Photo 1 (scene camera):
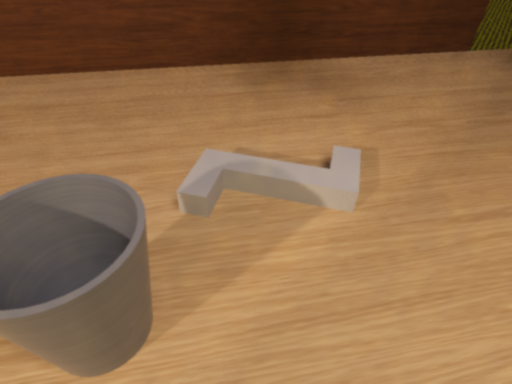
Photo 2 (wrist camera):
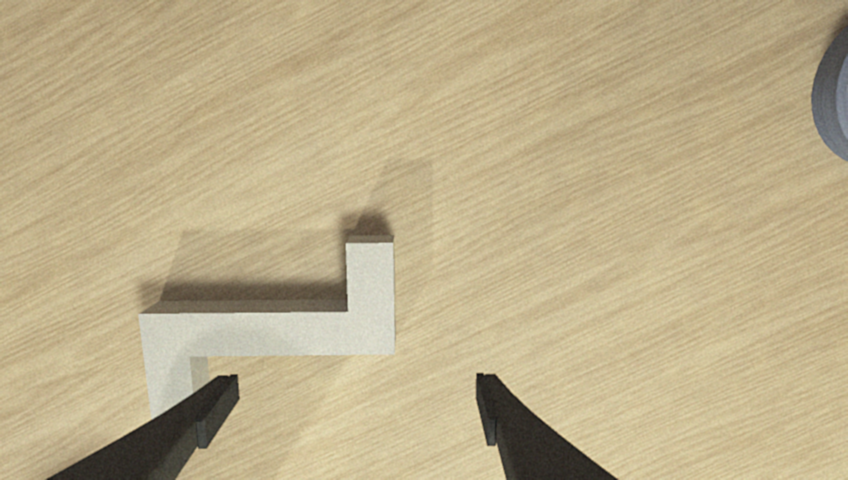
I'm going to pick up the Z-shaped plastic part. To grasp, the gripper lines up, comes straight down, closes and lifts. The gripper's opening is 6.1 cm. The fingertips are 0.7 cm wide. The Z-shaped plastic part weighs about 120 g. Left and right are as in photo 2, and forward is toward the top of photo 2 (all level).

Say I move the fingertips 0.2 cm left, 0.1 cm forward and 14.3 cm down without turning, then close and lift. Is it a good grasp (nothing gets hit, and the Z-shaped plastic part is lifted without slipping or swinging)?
No

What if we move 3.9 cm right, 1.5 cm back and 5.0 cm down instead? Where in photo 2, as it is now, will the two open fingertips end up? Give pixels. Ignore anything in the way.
(398, 357) and (564, 356)
